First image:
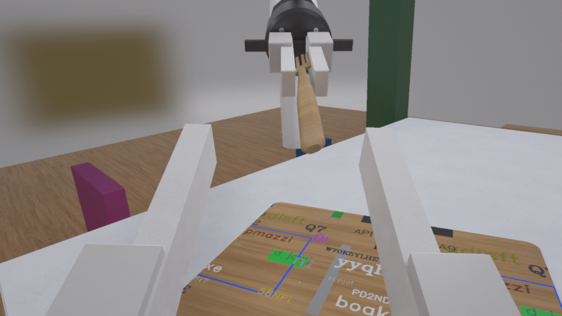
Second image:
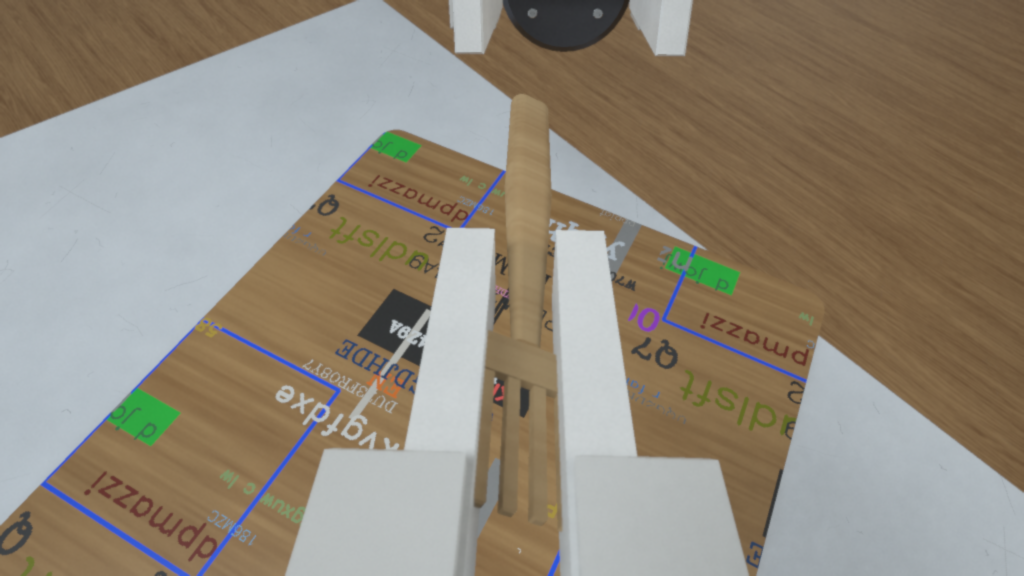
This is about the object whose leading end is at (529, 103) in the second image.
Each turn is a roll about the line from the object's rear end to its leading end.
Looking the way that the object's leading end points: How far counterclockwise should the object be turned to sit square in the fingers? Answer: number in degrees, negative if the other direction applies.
25

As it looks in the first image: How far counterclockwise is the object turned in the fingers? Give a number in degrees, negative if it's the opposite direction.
25

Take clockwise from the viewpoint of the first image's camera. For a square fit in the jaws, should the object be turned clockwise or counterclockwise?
Clockwise
